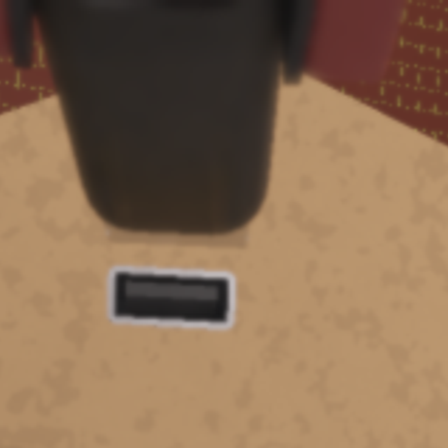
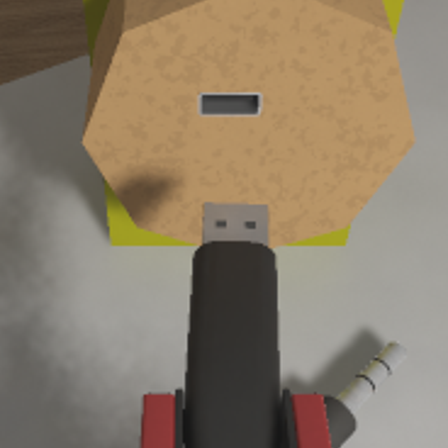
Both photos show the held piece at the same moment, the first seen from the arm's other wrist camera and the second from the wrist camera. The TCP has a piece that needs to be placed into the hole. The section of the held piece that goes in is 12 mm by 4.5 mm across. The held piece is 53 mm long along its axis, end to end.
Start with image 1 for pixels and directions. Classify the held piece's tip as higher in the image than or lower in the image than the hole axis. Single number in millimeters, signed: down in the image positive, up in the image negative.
+1
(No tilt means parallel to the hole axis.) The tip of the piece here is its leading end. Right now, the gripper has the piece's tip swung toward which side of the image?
Right
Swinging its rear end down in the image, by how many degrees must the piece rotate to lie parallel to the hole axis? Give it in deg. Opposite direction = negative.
0
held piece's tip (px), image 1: [179, 219]
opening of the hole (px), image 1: [171, 297]
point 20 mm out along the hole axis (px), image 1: [176, 246]
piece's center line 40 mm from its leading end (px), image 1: [163, 27]
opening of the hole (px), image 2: [229, 104]
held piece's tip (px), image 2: [235, 211]
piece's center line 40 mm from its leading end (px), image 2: [232, 391]
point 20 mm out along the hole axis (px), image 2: [233, 166]
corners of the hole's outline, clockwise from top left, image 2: [201, 94], [259, 94], [258, 113], [200, 113]
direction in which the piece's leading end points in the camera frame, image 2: [0.05, -0.79, 0.61]
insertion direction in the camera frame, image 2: [0.00, -0.79, 0.61]
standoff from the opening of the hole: 32 mm
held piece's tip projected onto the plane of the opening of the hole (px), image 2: [229, 107]
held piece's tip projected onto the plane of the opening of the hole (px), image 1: [170, 306]
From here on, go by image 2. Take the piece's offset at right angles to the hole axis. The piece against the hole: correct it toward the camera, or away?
toward the camera
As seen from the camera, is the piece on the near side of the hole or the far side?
far
